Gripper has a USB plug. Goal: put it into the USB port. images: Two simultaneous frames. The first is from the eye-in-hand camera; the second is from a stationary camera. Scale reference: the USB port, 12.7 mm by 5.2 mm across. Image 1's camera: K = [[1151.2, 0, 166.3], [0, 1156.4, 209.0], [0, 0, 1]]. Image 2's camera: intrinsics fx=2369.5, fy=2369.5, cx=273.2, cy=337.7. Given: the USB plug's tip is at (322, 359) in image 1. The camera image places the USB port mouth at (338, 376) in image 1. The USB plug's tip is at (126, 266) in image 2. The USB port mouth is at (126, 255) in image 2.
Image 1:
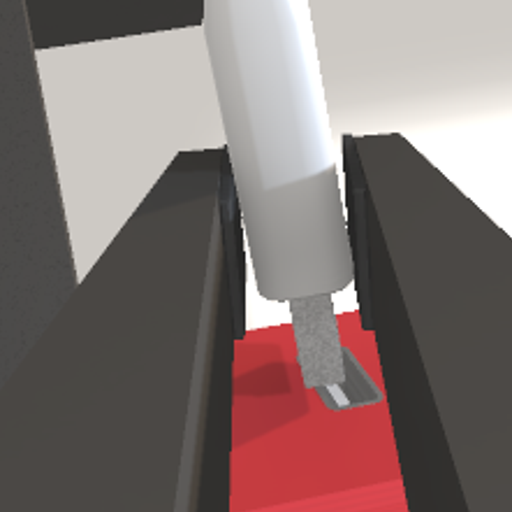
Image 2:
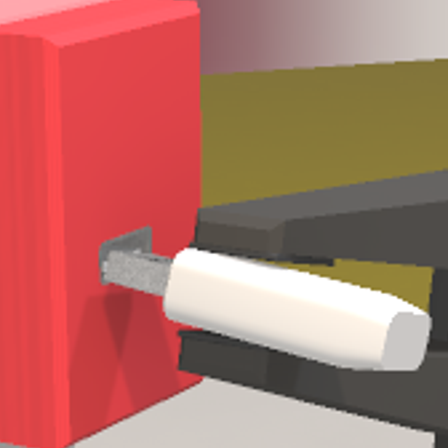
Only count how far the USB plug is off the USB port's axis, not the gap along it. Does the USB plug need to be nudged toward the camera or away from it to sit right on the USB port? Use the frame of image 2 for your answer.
Away from it
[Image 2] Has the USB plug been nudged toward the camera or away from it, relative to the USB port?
Toward it
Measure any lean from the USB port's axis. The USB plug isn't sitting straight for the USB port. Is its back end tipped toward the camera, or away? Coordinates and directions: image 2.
Away
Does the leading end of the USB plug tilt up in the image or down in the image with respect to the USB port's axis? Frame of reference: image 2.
Up
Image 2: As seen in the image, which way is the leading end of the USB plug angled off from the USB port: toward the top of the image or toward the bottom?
top
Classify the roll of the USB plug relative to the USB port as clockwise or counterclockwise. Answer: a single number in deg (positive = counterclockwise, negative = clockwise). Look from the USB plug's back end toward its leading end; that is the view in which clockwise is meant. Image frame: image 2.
-15
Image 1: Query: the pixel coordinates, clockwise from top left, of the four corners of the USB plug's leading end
(301, 337), (338, 331), (346, 383), (305, 390)
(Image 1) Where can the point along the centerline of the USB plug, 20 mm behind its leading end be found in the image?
(292, 199)
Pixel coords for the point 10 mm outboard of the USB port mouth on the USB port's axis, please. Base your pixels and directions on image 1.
(332, 296)
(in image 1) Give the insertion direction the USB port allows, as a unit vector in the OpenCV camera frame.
[0.11, 0.93, 0.35]
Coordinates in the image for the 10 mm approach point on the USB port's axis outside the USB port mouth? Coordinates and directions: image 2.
(182, 263)
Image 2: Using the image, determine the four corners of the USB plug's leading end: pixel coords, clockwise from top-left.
(108, 250), (151, 253), (144, 282), (101, 280)
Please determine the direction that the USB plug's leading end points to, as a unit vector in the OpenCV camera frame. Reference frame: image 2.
[-0.86, -0.24, 0.46]
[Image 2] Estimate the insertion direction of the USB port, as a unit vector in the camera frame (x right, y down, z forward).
[-0.86, -0.14, 0.49]
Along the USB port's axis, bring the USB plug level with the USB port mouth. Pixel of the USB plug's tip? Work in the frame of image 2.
(118, 265)
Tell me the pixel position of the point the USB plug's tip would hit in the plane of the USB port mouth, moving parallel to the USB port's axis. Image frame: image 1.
(323, 370)
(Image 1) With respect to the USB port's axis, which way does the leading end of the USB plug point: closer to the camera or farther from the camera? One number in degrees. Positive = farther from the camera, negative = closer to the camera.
2
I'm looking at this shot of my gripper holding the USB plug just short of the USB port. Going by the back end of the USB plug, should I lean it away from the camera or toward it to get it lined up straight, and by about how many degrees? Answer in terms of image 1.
Away from the camera, 2°
